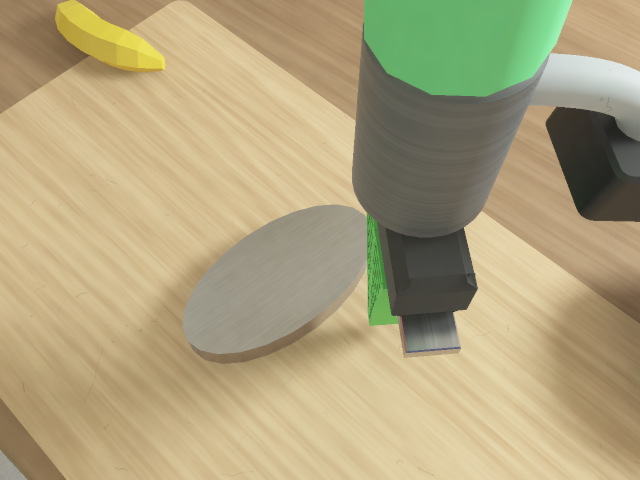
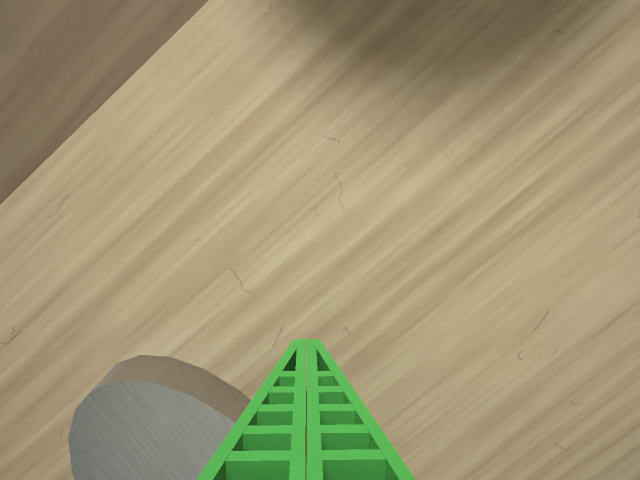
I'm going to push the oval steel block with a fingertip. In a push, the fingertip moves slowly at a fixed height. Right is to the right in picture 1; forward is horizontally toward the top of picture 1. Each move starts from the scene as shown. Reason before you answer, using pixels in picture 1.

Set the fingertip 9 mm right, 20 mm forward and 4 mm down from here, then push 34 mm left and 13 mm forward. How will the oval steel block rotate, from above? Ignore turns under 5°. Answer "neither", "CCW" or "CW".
Center of mass: [281, 280]
Path: [399, 284] to [335, 263]
Looking along the push, its line passes 20 mm right of the center of mass.
Pushing on the right turns it counterclockwise.
Answer: CCW

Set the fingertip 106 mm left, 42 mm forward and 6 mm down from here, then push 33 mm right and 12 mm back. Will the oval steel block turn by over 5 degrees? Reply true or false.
Center of mass: [281, 280]
Path: [190, 251] to [248, 271]
The line of the push goes through the center of mass.
That leaves almost no lever to turn it.
Answer: false

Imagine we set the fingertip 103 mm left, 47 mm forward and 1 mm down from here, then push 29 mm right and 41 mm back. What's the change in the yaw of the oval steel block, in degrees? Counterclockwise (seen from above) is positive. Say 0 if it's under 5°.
Center of mass: [281, 280]
Path: [194, 239] to [242, 308]
Looking along the push, its line passes 26 mm right of the center of mass.
Pushing on the right turns it counterclockwise.
Answer: 31

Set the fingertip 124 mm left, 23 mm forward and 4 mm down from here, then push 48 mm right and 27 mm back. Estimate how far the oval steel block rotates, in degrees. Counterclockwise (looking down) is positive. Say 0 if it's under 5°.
Center of mass: [281, 280]
Path: [151, 280] to [237, 328]
Looking along the push, its line passes 34 mm right of the center of mass.
Pushing on the right turns it counterclockwise.
Answer: 27
